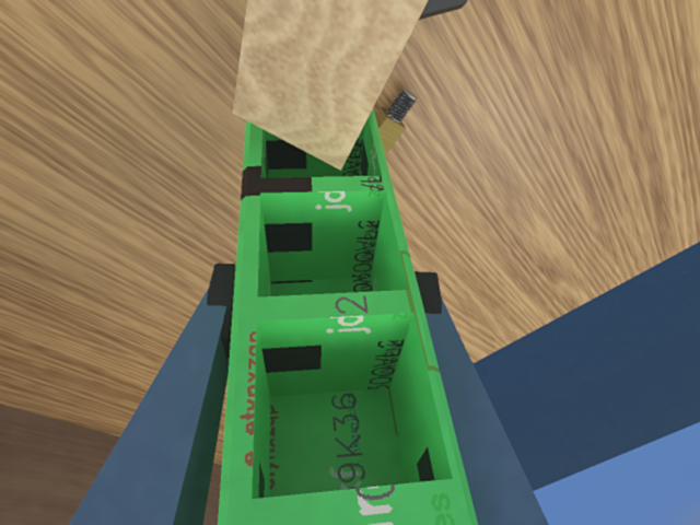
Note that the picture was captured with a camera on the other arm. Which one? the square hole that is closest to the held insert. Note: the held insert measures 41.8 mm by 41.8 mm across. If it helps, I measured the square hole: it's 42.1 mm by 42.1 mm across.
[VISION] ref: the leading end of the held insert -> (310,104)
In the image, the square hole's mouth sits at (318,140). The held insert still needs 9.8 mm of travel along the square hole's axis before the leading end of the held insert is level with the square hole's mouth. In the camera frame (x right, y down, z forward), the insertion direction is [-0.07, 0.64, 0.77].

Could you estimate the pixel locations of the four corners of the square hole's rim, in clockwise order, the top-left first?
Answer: (263,109), (366,109), (381,175), (261,178)
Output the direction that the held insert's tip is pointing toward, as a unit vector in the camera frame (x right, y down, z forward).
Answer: [-0.32, 0.41, 0.86]
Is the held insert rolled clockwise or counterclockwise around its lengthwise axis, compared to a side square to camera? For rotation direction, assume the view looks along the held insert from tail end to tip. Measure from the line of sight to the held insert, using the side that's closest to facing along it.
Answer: clockwise
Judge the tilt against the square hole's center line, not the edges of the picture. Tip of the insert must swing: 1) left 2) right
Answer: 2
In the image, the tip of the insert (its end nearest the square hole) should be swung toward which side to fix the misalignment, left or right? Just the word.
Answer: right
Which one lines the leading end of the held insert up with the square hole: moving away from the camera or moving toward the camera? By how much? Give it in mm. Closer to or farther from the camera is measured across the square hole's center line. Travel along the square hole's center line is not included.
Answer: toward, 8 mm
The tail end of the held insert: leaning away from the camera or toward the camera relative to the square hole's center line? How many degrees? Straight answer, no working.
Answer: toward, 15 deg
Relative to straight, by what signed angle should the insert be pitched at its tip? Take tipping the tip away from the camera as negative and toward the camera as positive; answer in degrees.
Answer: +15°
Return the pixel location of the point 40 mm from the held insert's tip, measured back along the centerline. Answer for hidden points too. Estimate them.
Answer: (342,8)
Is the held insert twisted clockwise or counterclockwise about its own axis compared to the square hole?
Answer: clockwise
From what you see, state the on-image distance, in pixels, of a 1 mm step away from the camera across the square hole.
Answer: 1.6
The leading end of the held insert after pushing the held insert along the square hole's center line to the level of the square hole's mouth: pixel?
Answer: (310,127)
